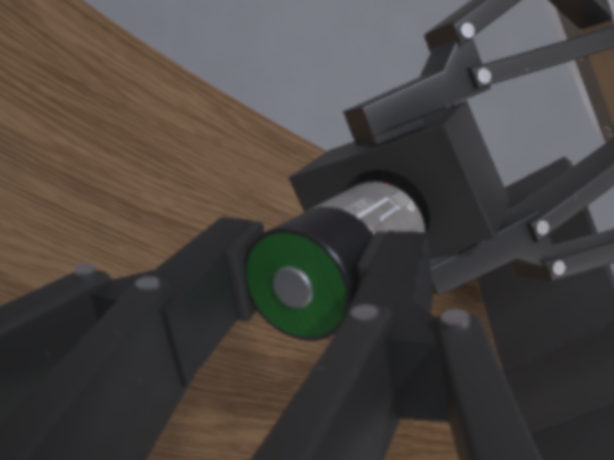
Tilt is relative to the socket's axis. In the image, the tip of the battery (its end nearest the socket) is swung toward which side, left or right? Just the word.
right
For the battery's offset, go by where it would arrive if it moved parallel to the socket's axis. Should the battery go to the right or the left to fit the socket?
It should go to the left.
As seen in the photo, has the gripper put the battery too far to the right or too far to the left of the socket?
It has put it too far to the right.
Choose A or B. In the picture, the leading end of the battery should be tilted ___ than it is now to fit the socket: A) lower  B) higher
B
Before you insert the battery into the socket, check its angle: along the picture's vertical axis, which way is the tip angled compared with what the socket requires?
Down
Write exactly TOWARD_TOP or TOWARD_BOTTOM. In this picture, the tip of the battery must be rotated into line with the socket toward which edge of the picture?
TOWARD_TOP
